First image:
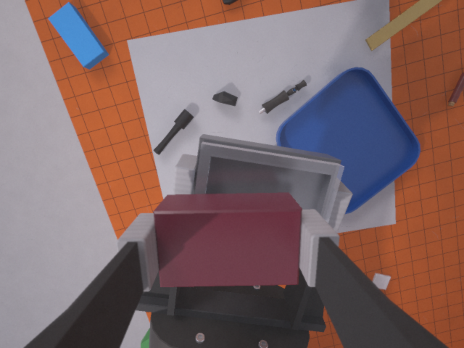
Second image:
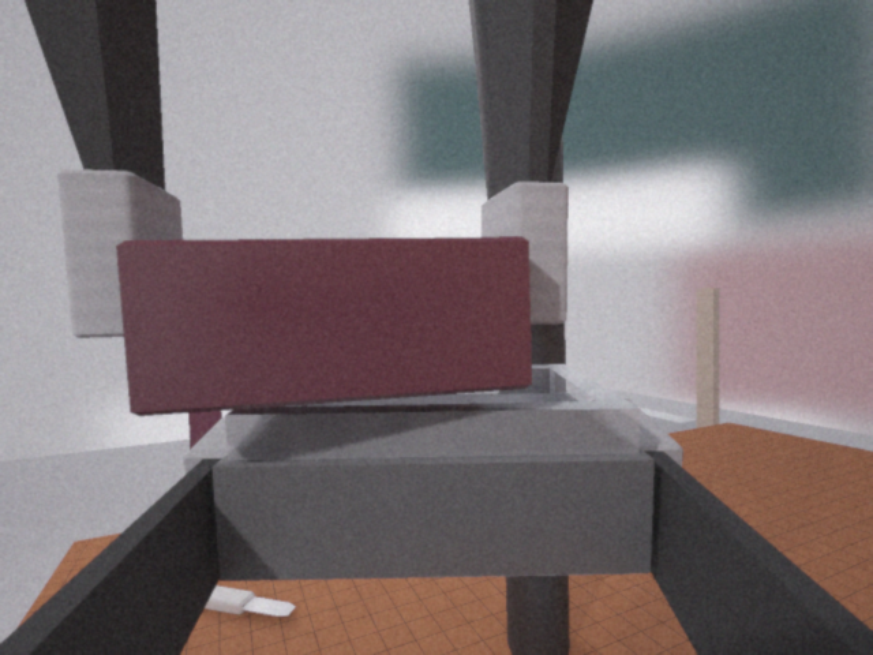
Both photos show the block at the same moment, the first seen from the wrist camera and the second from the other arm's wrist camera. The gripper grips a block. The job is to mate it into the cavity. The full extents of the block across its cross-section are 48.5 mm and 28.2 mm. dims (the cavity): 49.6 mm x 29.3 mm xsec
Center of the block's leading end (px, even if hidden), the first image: [228, 225]
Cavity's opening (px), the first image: [264, 199]
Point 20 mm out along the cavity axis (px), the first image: [273, 220]
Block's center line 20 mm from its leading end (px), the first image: [228, 250]
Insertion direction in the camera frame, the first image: [-0.02, -0.26, 0.97]
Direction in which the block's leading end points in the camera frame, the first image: [0.00, -0.23, 0.97]
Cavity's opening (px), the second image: [432, 384]
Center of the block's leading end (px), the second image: [346, 384]
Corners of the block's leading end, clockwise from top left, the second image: [139, 416], [207, 380], [472, 364], [525, 389]
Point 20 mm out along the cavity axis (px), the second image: [430, 272]
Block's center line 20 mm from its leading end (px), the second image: [339, 252]
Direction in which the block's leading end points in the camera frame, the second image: [0.04, 1.00, 0.07]
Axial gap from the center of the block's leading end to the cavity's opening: 0.0028 m
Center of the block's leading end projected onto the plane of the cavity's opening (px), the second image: [347, 402]
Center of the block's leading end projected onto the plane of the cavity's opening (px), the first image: [228, 222]
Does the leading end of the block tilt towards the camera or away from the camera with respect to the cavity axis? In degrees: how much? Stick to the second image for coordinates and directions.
Towards, 2°
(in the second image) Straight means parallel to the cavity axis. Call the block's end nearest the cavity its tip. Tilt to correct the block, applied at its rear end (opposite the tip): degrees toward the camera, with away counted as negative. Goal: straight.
2°
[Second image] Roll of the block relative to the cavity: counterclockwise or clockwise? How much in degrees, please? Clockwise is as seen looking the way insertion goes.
Counterclockwise, 10°
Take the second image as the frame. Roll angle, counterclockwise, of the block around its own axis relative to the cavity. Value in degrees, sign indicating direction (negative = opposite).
10
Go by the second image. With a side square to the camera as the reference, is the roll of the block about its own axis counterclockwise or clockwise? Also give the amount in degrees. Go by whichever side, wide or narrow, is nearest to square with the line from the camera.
0°
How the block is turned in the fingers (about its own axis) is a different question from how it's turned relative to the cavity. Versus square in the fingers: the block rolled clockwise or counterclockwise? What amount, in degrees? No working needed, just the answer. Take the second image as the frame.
0°
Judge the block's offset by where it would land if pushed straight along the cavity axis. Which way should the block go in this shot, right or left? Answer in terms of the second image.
It should go right.
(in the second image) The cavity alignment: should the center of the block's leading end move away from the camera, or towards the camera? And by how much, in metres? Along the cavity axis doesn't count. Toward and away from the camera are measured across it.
Away, 0.0114 m
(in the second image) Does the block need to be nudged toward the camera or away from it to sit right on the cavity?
Away from it
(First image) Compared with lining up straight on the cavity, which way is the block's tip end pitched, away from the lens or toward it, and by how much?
Away from the lens, 2°
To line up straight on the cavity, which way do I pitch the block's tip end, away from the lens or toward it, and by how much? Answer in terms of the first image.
Toward the lens, 2°
